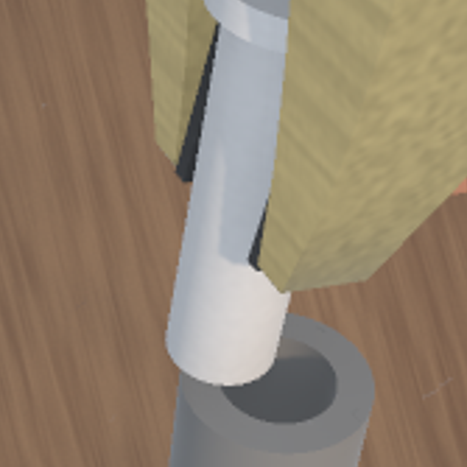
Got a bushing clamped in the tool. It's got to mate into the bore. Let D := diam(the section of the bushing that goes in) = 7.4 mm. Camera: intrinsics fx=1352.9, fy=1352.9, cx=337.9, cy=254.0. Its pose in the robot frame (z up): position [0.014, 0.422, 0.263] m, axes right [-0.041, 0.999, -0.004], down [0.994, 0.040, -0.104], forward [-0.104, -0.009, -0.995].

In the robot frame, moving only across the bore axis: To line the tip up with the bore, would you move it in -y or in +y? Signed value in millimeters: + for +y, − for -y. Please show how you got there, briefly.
Move right ≈ 4.1 mm, along [0.11, 0.99, -0.07]
Move away from the camera ≈ -2.0 mm, along [-0.72, 0.03, -0.70]
y: 4.1 × 0.99 + -2.0 × 0.03 = 4.0 mm
So: 4.0
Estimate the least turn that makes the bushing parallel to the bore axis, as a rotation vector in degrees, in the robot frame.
[2, -1, 2]
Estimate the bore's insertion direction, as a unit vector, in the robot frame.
[0.69, -0.13, -0.71]
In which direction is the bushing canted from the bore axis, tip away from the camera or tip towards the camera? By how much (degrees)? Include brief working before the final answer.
Tip at (221, 344)
20 mm back along its center line: (273, 101)
If it were straight, that would be at (256, 96)
The difference has a component of 1.9 px towards the camera
At about 9.8 px/mm, that's 1.9 / 9.8 = 0.2 mm
Its rear end leans asin(0.2 / 20) = 1° that way, so its tip points away from the camera
So: 1 degree away
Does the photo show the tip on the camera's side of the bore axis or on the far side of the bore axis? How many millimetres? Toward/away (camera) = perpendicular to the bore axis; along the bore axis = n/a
2.0 mm to the far side
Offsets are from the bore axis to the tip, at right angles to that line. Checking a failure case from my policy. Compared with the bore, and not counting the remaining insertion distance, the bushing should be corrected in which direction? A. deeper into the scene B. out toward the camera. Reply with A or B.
B
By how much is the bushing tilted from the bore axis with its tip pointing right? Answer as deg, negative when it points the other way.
-3
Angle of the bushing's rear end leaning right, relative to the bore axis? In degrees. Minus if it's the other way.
3
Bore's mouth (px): (278, 378)
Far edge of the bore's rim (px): (284, 337)
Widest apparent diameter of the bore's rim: 120 px
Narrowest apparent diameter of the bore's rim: 86 px
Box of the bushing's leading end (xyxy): [165, 305, 275, 385]
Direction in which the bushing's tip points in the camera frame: [-0.20, 0.74, 0.64]
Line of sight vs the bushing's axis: 45 degrees
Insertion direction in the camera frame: [-0.16, 0.75, 0.64]
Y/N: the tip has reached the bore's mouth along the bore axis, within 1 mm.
Yes
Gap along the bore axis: 0.3 mm
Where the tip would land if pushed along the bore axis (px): (220, 347)
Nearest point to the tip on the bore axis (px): (278, 375)
